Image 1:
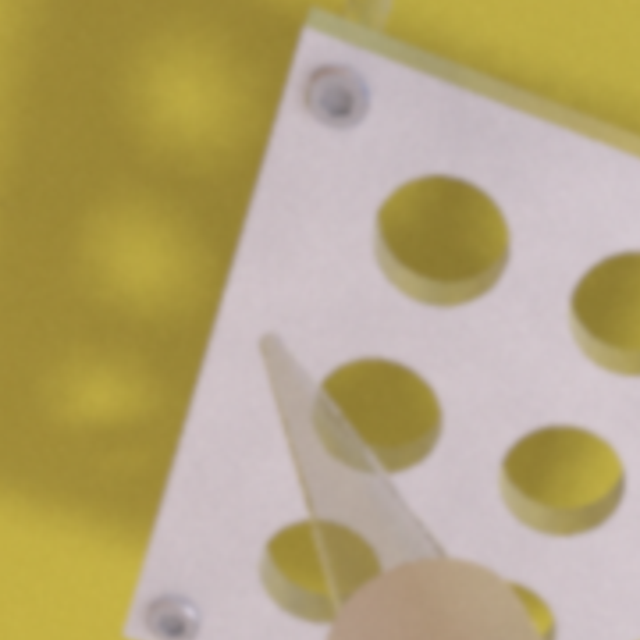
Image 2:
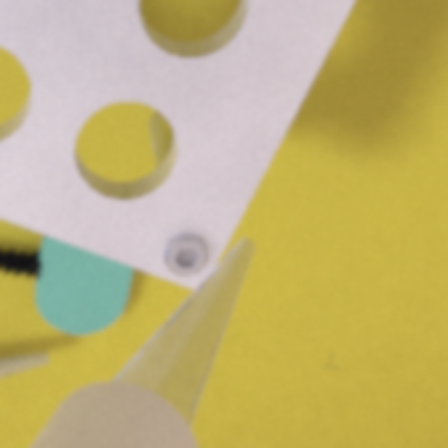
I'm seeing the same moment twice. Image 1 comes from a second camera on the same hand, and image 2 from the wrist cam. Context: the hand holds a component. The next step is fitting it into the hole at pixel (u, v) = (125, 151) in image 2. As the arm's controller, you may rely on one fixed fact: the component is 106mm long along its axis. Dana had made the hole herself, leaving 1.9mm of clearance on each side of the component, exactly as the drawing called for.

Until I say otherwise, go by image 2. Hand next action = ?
Tilt the component's tail end 20° right and 7° farther from the camera, pivoting on its tip. Move the component 14 mm left and 5 mm closer to the camera. Then guide it straight in.
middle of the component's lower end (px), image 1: (270, 342)
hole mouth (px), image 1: (441, 242)
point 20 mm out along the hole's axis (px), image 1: (428, 319)
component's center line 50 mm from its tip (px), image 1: (408, 613)
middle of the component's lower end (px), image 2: (246, 246)
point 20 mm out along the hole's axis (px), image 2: (132, 208)
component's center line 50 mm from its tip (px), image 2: (137, 427)
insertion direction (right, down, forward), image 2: [0.00, -0.61, 0.79]
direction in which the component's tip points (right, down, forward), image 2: [0.35, -0.55, 0.76]
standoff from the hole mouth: 29 mm
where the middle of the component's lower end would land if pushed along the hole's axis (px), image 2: (224, 161)
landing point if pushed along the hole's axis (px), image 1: (306, 228)
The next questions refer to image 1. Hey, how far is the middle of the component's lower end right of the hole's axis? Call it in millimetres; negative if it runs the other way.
-15
